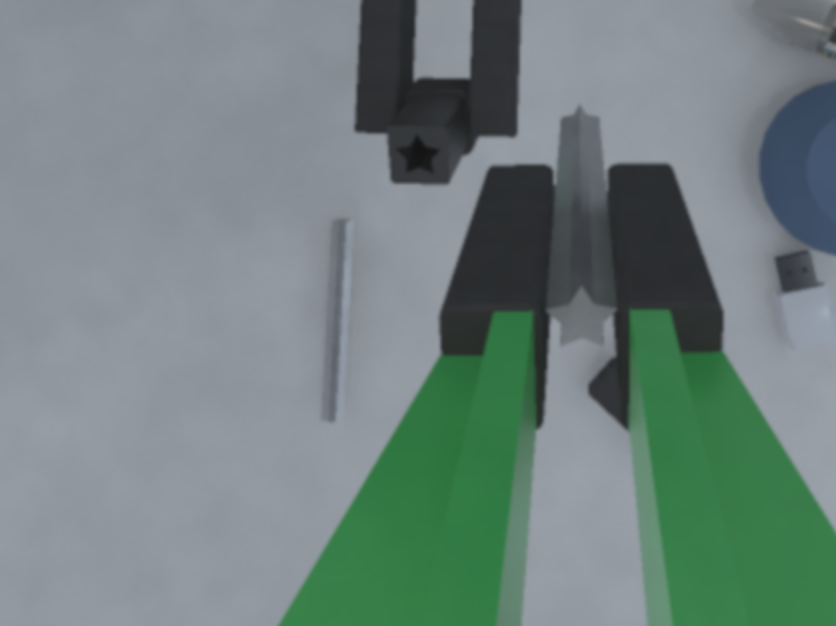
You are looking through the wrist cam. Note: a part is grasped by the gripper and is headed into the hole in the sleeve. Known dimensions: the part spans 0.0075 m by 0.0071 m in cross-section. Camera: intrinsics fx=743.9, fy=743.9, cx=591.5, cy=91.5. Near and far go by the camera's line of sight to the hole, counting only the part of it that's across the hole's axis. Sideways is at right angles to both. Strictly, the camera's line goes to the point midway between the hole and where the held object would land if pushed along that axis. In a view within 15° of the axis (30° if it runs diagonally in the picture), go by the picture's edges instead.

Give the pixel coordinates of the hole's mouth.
(418, 155)

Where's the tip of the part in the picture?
(580, 123)

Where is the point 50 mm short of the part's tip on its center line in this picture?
(581, 235)

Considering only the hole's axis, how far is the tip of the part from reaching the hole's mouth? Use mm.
2.1 mm

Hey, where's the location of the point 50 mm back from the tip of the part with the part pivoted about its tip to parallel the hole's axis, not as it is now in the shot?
(561, 263)

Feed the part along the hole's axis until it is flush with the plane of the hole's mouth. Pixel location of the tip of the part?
(580, 119)

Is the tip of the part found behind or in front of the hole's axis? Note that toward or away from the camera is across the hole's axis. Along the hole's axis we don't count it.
in front

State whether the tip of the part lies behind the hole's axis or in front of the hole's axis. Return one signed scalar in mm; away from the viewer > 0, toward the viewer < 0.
-20.2

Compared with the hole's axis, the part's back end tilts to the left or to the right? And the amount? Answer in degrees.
right, 1 degree

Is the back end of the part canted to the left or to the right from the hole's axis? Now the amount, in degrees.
right, 1 degree

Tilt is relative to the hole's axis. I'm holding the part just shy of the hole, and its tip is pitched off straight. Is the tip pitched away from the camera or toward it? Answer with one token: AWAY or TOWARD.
AWAY

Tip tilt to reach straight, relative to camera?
5° toward the camera.

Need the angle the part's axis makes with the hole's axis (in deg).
6 degrees
